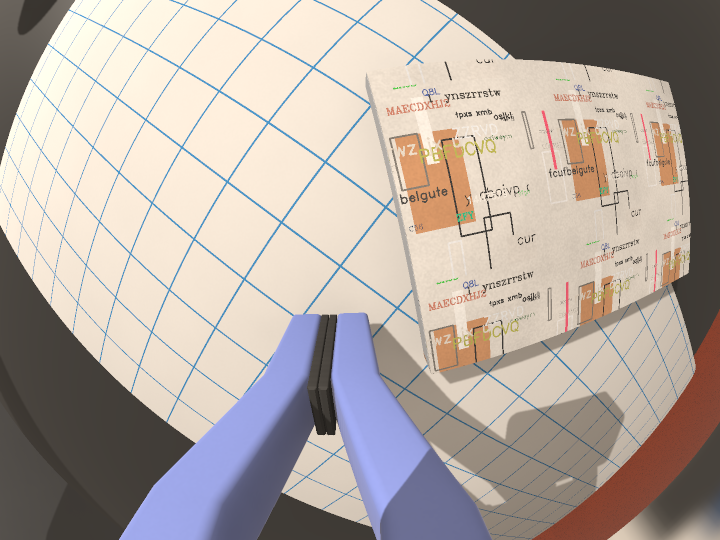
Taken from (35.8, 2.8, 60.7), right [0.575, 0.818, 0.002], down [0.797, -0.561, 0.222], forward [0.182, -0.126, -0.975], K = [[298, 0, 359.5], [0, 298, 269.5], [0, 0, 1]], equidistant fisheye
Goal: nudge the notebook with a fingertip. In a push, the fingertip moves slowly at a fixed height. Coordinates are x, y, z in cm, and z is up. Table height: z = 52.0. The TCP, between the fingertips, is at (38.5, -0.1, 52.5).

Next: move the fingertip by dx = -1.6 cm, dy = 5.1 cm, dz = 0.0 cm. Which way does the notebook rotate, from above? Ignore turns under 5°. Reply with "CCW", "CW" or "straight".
CW

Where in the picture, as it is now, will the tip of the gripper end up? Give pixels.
(444, 197)

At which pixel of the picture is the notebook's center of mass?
(590, 192)

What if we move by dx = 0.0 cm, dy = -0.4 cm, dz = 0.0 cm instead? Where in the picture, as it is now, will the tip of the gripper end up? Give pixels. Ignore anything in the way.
(320, 344)
